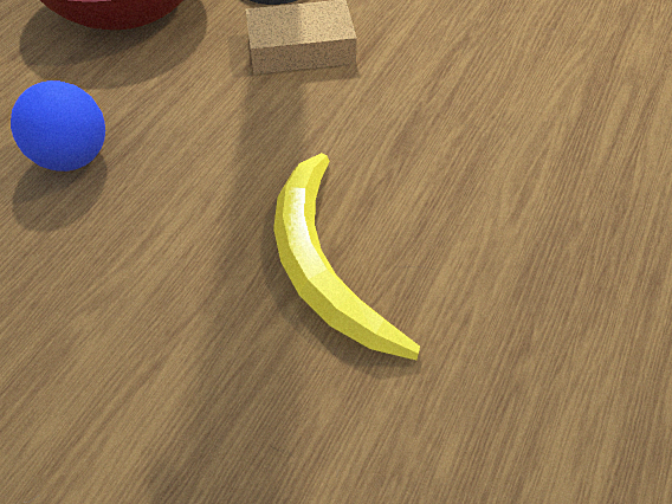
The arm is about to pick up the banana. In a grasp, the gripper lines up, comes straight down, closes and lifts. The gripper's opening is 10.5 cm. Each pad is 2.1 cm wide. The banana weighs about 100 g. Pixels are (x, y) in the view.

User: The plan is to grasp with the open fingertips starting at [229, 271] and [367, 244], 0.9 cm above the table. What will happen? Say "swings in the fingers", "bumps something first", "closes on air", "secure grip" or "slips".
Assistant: secure grip
